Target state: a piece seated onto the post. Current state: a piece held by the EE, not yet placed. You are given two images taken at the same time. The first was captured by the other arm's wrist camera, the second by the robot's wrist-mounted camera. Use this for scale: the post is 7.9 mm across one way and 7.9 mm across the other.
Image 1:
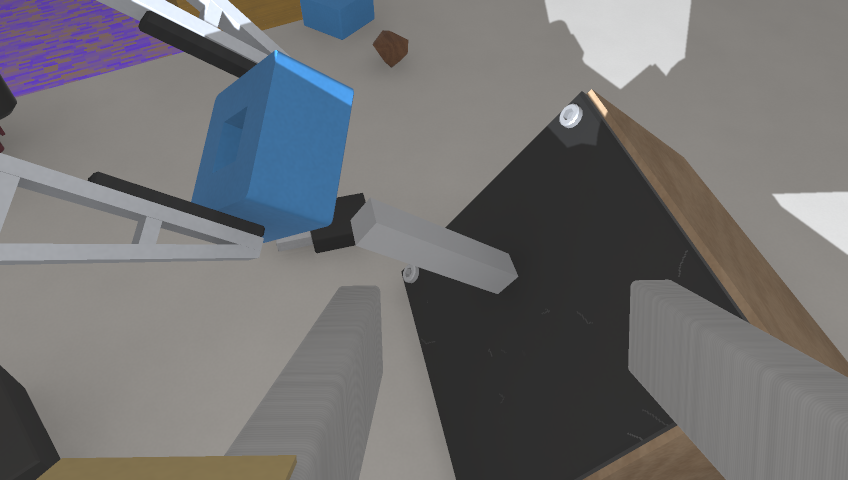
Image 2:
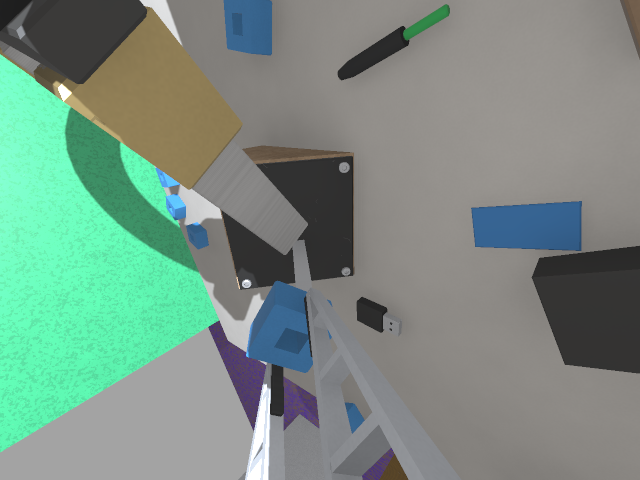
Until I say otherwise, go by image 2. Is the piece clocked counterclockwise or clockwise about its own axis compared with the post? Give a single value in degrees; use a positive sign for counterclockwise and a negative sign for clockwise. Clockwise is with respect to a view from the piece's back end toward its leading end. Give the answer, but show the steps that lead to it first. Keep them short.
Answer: Across its leading end, its midline runs from [262, 304] to [317, 323]
Matched to the post, that would run from [259, 318] to [321, 309]
So it's rolled about 33° clockwise
So: -33

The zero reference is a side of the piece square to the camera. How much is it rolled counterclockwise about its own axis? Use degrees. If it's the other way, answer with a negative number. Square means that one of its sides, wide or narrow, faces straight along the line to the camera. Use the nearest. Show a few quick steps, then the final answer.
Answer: Across its leading end, its midline runs from [262, 304] to [317, 323]
Square to the camera, that would run from [259, 316] to [321, 311]
So it's rolled about 29° clockwise
So: -29

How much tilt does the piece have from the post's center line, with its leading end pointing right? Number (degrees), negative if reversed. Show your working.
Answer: Leading end at [290, 314]
10 mm back along its center line: [291, 330]
If it were straight, that would be at [291, 331]
The difference has a component of 0.0 px right
At about 2.51 px/mm, that's 0.0 / 2.51 = 0.0 mm
Its back end leans asin(0.0 / 10) = 0° that way
So: 0

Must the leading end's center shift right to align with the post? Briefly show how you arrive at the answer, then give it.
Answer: Leading end at [290, 314], post at [304, 287]
Gap along the axis ≈ 18.4 mm
Pushed straight on, it lands at [289, 288]
Its miss has a component of 14.4 px left
Scale that way ≈ 2.02 px/mm
Offset = 14.4 / 2.02 = 7.1 mm
So: Yes

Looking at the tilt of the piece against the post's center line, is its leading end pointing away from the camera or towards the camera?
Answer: Away
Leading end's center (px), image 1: [306, 169]
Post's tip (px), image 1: [363, 221]
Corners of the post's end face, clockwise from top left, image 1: [370, 197], [376, 222], [355, 245], [350, 220]
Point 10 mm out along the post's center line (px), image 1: [323, 206]
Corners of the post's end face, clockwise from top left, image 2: [295, 281], [311, 279], [312, 292], [296, 294]
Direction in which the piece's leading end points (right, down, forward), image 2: [-0.13, -0.41, 0.90]
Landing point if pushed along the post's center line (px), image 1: [382, 200]
